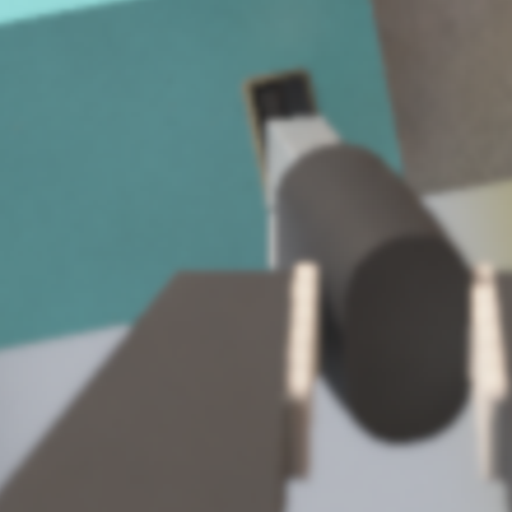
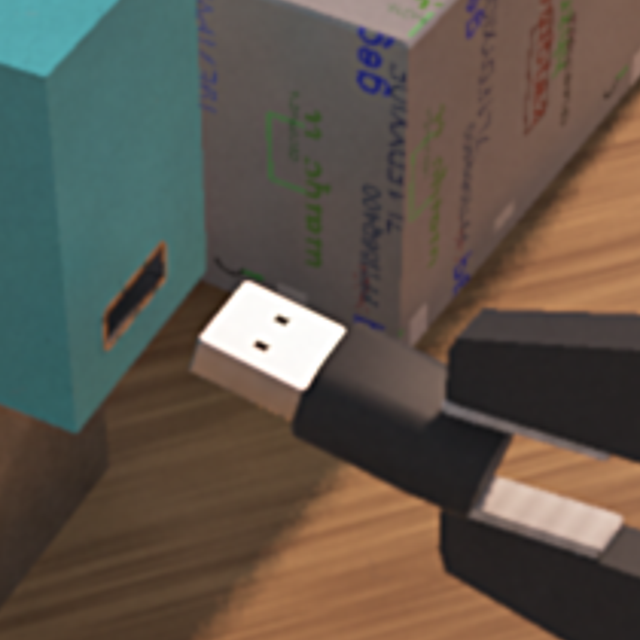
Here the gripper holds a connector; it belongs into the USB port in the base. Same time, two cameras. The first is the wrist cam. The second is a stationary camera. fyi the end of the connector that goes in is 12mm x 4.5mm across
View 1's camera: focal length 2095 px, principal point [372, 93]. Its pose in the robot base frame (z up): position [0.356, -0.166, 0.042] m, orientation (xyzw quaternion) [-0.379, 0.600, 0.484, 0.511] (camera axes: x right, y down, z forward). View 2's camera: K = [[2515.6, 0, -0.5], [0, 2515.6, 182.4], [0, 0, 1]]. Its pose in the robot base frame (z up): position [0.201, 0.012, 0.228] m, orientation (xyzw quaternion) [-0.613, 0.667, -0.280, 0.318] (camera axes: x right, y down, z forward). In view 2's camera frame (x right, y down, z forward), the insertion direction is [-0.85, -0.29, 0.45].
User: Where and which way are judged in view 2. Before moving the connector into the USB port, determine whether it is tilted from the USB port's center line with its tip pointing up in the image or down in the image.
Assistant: Up
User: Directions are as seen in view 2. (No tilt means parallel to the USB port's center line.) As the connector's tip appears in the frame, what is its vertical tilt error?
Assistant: Tip tilted up
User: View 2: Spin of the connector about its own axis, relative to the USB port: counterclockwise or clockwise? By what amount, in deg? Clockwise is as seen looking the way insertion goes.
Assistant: 10° clockwise
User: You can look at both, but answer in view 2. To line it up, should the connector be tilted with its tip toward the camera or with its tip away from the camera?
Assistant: Tilt it 10° with its tip away from the camera.
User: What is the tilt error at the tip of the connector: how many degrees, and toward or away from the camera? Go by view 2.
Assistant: 10° toward the camera
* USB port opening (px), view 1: [290, 146]
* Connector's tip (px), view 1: [295, 192]
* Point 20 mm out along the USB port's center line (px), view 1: [300, 244]
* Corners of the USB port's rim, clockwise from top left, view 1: [247, 83], [304, 72], [332, 207], [276, 218]
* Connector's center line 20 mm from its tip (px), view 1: [363, 280]
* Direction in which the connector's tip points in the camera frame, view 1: [-0.27, -0.26, 0.93]
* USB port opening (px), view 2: [135, 295]
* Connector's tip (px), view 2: [217, 325]
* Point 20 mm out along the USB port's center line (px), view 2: [306, 355]
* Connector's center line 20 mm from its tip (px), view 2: [392, 411]
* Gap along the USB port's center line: 9.8 mm
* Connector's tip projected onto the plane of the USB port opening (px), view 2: [134, 295]
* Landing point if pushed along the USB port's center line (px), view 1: [291, 146]
